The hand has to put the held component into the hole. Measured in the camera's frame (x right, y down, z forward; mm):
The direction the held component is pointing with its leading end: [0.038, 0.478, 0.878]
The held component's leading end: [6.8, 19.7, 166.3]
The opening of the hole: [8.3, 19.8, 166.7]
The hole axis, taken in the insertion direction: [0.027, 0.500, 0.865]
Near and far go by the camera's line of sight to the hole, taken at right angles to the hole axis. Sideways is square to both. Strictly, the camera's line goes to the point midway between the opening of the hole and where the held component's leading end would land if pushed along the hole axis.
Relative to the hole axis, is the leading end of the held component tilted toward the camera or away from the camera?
Away
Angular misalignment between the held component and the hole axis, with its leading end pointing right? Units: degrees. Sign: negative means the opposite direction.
1
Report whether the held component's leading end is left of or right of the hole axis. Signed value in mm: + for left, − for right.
1
